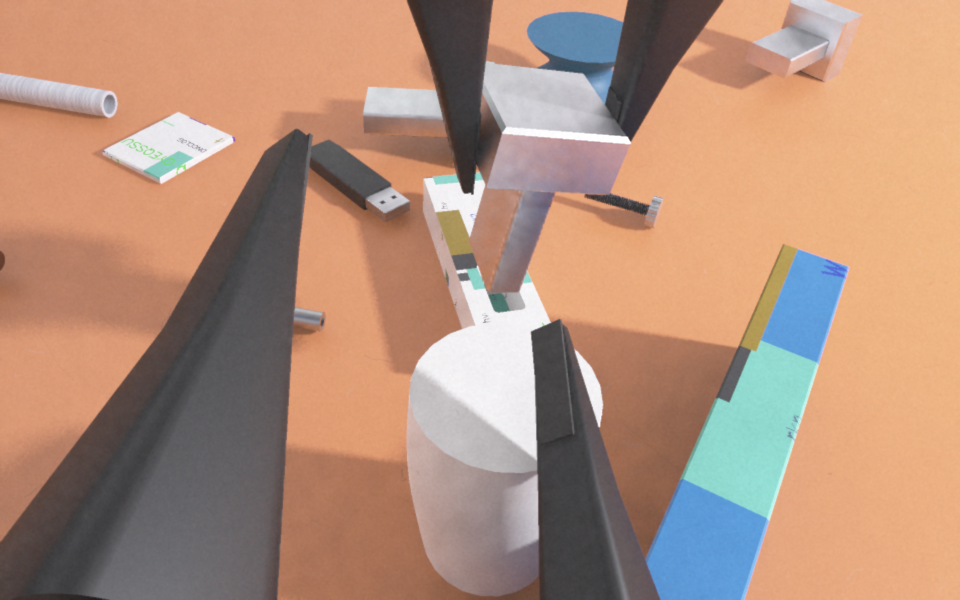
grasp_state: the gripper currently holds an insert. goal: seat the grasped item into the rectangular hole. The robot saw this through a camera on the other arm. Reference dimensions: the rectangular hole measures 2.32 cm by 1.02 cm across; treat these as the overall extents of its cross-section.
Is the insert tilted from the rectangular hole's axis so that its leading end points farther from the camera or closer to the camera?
Closer
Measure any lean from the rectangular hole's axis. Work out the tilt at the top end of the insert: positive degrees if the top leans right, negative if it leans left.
+10°
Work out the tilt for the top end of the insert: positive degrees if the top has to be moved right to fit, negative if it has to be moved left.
-10°
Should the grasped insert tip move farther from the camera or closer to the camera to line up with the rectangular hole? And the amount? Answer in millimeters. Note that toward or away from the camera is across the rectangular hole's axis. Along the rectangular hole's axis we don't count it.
Farther, 15 mm
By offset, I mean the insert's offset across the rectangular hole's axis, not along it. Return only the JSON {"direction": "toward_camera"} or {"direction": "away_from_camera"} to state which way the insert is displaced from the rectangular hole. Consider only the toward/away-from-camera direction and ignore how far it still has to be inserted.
{"direction": "toward_camera"}
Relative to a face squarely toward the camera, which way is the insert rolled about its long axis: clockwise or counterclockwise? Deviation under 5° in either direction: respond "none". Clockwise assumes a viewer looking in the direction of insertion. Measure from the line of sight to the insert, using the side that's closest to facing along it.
Counterclockwise
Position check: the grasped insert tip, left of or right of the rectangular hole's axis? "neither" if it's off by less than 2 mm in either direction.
Left
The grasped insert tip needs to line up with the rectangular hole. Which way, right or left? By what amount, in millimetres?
Right, 3 mm
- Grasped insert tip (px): (493, 264)
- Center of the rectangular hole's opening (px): (500, 286)
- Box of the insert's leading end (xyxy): [467, 238, 521, 292]
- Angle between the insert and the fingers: 11°
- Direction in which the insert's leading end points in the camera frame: [-0.24, 0.73, 0.64]
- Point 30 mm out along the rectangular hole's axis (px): (508, 208)
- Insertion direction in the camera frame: [-0.06, 0.73, 0.68]
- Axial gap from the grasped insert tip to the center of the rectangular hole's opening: 21 mm
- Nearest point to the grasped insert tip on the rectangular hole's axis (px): (506, 232)
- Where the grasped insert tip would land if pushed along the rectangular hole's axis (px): (488, 319)
